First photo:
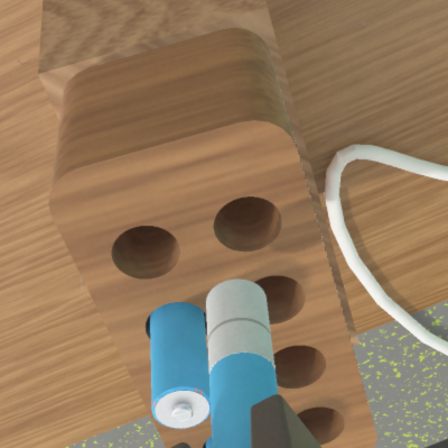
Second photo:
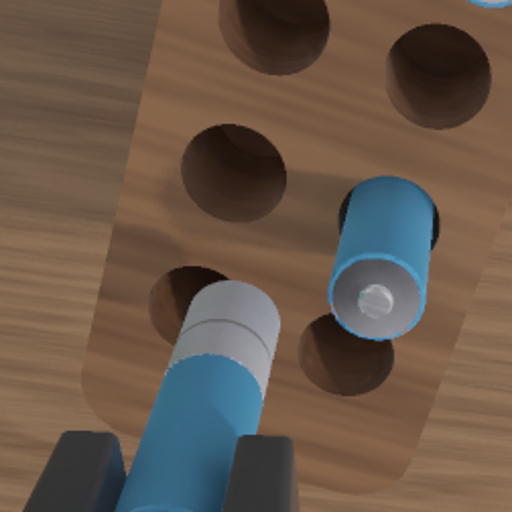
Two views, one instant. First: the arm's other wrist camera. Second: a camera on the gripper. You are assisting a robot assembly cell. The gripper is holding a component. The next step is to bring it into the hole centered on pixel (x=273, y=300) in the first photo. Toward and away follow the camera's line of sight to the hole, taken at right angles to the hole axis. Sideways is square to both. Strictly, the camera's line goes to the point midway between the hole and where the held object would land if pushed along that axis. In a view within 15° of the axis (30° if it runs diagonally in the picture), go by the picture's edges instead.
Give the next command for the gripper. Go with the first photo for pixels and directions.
Tilt the component's rear end 2 degrees right, pivoting on its tip. Move the component 6.7 mm right and 11.8 mm to the far side. Then slide it straight in.
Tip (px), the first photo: [236, 300]
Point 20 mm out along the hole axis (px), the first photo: [288, 378]
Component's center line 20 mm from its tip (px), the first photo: [243, 388]
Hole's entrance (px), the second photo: [233, 174]
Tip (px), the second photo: [234, 319]
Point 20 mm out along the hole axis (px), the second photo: [201, 241]
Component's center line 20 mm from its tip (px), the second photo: [208, 410]
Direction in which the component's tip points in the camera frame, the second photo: [-0.07, -0.51, 0.86]
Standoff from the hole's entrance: 11.3 mm
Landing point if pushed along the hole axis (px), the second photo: [250, 278]
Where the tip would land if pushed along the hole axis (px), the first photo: [230, 258]
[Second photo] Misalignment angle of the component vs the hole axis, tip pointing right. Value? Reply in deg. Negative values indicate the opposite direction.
-2
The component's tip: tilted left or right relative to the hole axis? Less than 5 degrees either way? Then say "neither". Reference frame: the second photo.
neither
